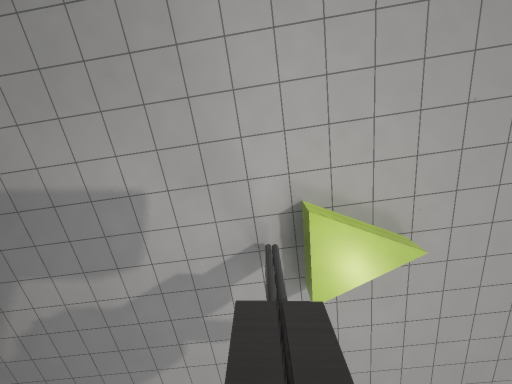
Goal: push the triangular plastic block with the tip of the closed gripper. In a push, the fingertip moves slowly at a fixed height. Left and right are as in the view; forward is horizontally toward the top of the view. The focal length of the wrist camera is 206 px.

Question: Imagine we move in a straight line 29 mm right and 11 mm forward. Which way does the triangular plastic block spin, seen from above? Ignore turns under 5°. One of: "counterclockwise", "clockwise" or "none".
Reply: clockwise
